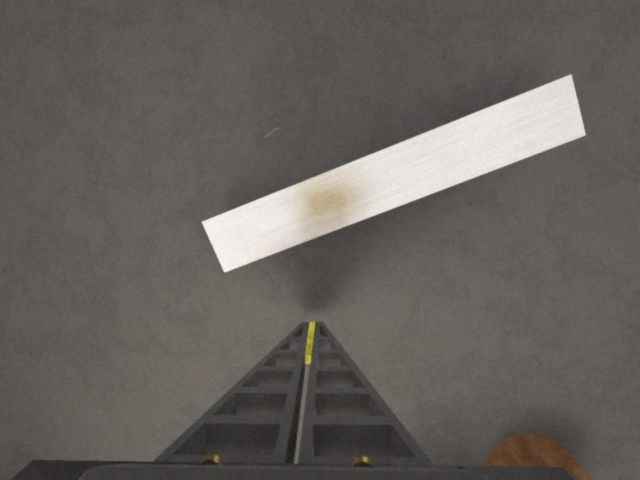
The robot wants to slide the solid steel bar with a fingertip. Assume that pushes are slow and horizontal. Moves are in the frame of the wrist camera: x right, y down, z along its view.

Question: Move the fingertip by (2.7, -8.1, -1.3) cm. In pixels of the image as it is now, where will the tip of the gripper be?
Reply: (360, 187)

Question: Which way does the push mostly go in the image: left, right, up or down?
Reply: up

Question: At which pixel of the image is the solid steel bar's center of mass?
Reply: (379, 182)

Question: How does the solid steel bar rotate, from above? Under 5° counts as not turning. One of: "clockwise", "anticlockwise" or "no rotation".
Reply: clockwise

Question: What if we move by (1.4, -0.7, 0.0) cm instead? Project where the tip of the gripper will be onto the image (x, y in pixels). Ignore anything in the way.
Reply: (334, 313)
